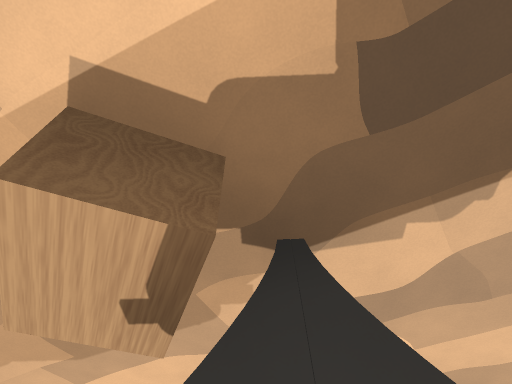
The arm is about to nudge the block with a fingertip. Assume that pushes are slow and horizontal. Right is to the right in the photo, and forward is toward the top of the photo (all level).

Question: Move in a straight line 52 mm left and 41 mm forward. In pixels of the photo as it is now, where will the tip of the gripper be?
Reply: [135, 166]

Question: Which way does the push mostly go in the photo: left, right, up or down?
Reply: left

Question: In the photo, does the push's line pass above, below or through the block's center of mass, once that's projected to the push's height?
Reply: Above it

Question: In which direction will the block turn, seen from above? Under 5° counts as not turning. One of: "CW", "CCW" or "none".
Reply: CCW
